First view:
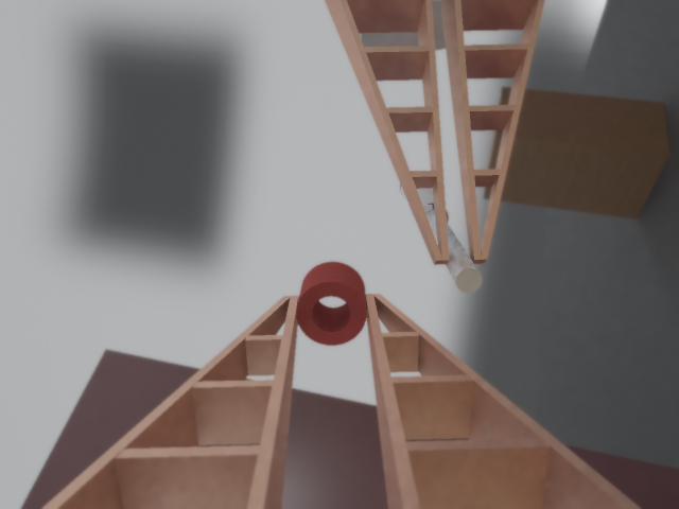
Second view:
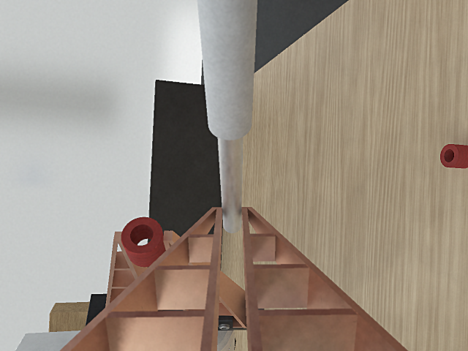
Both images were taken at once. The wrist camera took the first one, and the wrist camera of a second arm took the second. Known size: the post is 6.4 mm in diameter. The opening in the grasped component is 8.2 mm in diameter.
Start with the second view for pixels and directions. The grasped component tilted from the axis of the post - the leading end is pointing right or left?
Right
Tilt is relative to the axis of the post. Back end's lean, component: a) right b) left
b
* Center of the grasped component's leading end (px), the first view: (333, 291)
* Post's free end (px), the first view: (469, 280)
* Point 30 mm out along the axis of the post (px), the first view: (504, 339)
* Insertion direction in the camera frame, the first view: [-0.02, -0.34, 0.94]
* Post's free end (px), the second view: (232, 224)
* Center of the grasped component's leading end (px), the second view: (141, 234)
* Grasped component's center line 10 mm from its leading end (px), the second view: (145, 246)
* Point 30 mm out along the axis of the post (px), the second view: (233, 258)
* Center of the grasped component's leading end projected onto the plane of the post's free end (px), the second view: (138, 227)
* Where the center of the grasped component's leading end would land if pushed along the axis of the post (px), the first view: (333, 281)
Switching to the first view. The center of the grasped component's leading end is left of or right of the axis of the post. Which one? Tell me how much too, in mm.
Left, 31.1 mm
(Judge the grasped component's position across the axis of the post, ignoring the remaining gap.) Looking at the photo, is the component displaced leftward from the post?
Yes
